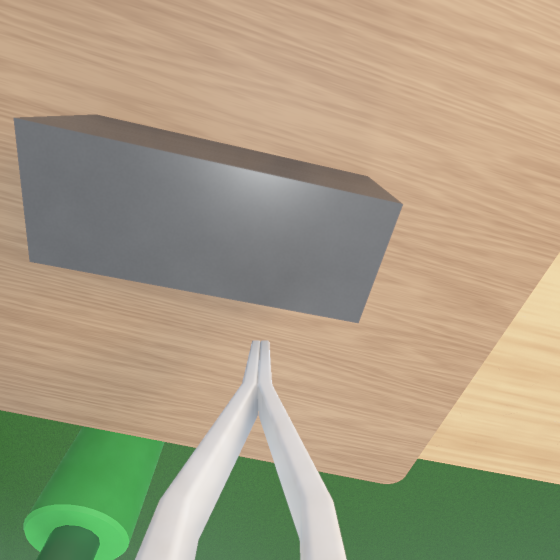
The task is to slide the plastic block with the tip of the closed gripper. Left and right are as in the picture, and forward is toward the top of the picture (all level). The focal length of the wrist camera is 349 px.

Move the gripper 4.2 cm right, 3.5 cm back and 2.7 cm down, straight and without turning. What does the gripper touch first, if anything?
Nothing

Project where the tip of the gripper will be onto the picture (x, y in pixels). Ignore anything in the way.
(334, 375)

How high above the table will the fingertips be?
2.9 cm
